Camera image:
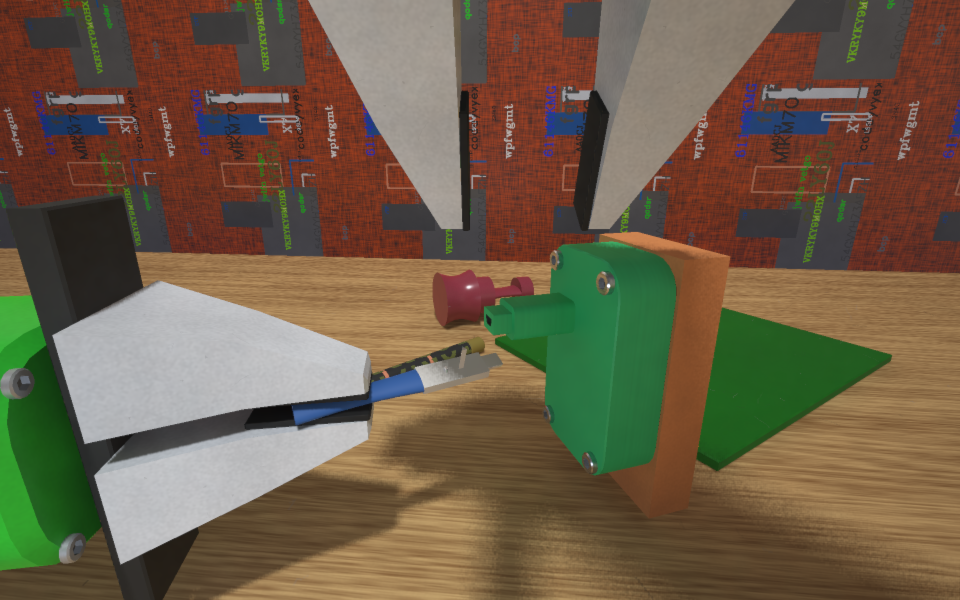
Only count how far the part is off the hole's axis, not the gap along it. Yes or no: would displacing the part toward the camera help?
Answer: No

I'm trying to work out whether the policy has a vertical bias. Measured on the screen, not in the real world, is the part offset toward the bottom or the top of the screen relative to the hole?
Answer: Bottom

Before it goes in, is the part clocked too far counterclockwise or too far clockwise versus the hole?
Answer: clockwise

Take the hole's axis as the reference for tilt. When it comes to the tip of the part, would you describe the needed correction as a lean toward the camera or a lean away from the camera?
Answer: Toward

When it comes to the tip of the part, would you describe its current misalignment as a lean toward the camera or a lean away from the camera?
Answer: Away

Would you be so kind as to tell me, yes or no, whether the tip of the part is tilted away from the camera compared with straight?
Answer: Yes

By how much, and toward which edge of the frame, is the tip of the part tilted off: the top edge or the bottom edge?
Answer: 5° toward the top edge
